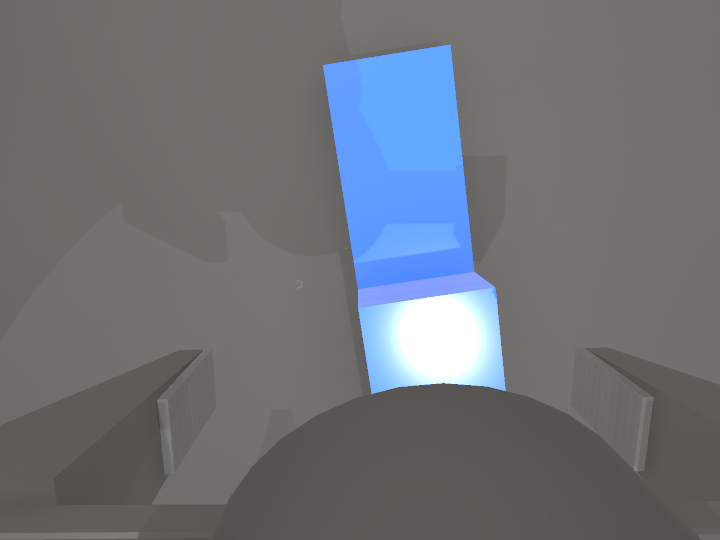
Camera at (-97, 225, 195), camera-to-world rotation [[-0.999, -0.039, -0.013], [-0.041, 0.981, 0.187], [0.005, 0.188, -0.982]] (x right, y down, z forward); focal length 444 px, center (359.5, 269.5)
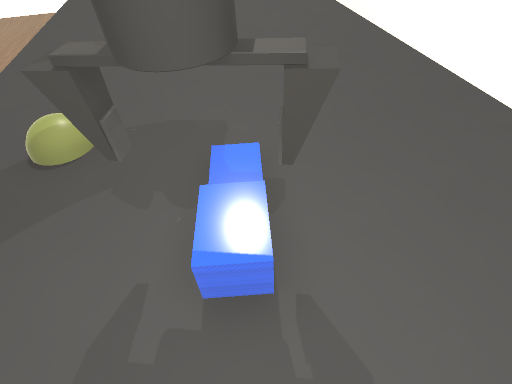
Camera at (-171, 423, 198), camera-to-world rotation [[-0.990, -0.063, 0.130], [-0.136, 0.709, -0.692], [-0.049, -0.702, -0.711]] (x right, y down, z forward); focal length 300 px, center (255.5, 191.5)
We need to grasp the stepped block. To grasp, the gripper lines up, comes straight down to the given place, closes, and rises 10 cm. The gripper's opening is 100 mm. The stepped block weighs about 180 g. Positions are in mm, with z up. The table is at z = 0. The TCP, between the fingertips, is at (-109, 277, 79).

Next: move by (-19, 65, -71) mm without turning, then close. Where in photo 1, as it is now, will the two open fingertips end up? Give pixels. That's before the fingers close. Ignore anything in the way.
(306, 445) and (521, 444)

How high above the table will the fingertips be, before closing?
7 mm

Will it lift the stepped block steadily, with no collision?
No.

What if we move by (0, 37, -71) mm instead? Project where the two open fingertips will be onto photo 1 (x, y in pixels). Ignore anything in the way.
(266, 387) and (487, 386)
